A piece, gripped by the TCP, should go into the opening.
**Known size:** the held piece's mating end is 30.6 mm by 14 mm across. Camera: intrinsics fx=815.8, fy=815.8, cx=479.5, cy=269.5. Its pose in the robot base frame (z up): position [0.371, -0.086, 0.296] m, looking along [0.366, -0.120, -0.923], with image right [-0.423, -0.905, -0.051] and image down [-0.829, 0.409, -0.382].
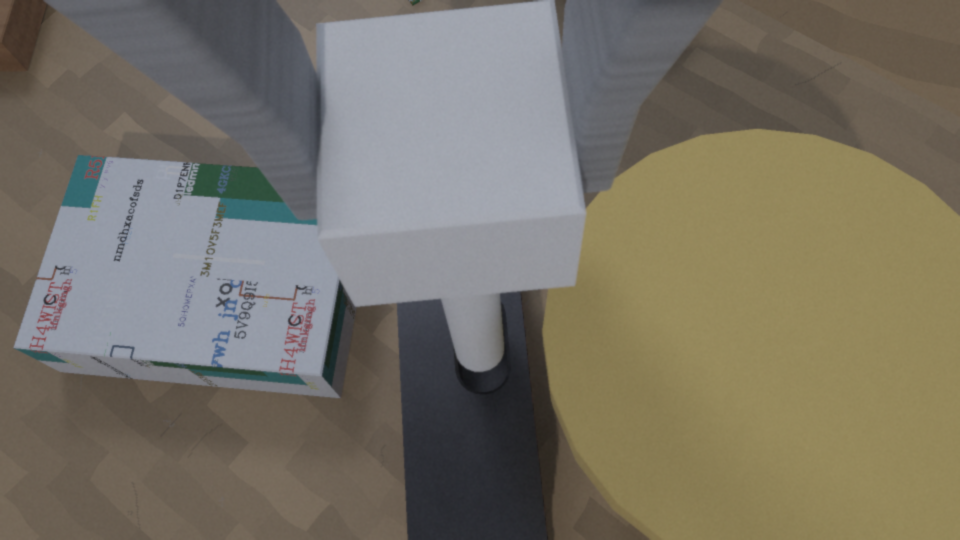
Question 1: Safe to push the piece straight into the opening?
Yes. It's lined up and straight, so push it straight in.

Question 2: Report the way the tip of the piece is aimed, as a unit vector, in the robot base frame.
[0.00, 0.00, -1.00]

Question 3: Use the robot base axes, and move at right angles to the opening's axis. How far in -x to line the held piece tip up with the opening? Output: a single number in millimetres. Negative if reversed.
0

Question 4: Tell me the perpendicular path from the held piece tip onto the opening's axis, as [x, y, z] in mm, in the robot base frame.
[-0.1, 0.0, 0.0]

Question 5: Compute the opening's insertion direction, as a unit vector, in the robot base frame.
[0.00, 0.00, -1.00]

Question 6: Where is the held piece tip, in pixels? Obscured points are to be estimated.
[477, 320]

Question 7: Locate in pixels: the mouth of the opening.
[480, 341]

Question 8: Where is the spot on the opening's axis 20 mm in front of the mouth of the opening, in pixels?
[477, 320]

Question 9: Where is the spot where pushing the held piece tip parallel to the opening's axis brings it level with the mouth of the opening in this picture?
[480, 340]

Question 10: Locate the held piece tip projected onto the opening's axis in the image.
[477, 321]

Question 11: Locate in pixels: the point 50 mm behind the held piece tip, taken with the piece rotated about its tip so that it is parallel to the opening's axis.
[465, 251]
